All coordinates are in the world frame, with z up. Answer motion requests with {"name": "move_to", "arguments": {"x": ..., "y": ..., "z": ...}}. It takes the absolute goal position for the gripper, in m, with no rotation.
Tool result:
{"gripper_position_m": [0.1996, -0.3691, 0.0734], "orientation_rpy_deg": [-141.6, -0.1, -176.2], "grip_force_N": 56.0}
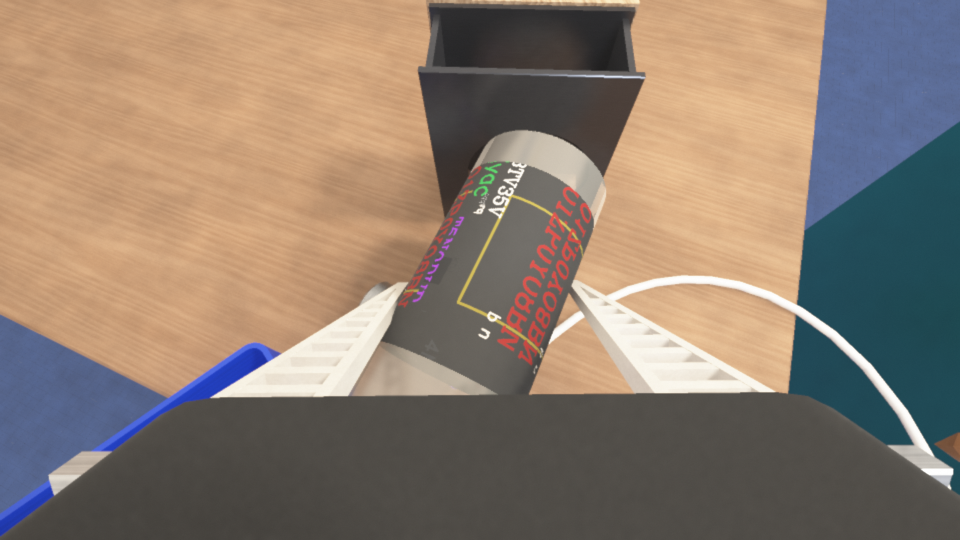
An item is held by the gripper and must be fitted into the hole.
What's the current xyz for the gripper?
[0.1996, -0.3691, 0.0734]
